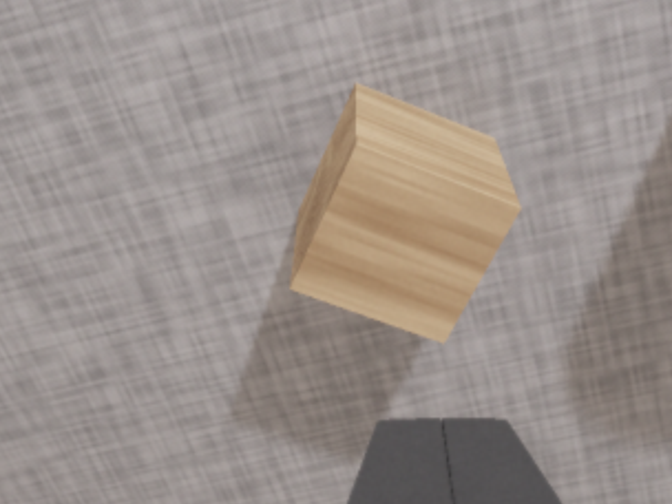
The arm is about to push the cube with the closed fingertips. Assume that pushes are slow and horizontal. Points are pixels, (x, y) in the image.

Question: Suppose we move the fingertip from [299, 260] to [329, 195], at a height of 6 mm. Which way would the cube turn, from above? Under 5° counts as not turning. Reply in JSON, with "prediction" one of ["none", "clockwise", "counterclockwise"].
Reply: {"prediction": "clockwise"}
